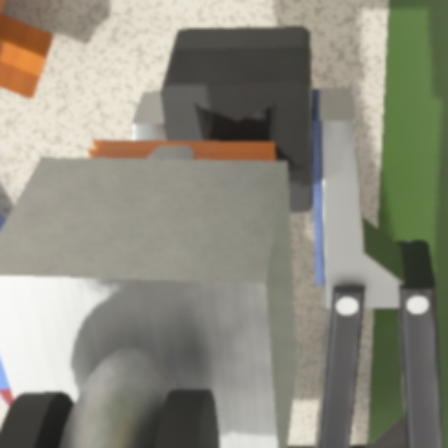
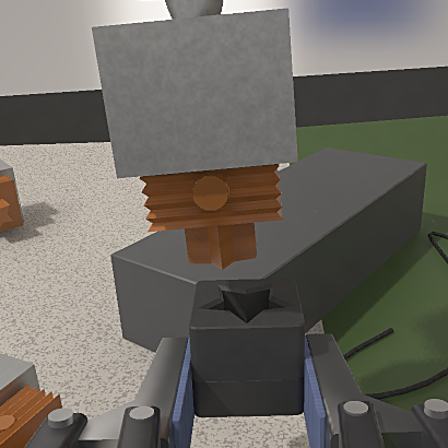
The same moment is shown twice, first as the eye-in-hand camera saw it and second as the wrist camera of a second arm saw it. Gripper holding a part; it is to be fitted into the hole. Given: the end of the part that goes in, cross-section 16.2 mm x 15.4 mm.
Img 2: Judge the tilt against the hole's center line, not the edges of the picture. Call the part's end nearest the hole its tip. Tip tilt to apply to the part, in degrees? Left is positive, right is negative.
+4°

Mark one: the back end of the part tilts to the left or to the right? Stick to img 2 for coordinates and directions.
left

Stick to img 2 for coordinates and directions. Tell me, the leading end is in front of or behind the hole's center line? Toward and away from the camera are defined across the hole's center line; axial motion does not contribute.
behind

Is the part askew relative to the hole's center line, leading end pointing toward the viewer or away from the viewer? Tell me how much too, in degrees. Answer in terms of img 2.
0°

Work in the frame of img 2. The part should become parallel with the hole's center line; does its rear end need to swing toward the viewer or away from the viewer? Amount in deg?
0°
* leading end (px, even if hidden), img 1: (205, 180)
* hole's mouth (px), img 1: (239, 152)
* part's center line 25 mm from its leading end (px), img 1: (180, 267)
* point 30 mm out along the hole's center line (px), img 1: (227, 247)
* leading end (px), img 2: (223, 257)
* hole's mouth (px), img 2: (246, 300)
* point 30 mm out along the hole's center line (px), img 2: (243, 180)
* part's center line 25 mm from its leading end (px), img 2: (211, 154)
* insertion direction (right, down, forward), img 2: [0.02, 0.94, 0.34]
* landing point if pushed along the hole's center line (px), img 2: (225, 299)
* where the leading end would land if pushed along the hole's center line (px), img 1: (211, 148)

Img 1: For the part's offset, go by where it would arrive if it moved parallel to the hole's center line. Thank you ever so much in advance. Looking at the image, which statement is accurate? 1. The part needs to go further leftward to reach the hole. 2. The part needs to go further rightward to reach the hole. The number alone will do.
2

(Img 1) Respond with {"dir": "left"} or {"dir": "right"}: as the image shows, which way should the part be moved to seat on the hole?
{"dir": "right"}

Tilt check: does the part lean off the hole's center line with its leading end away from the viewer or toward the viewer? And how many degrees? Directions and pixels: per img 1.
toward, 1°
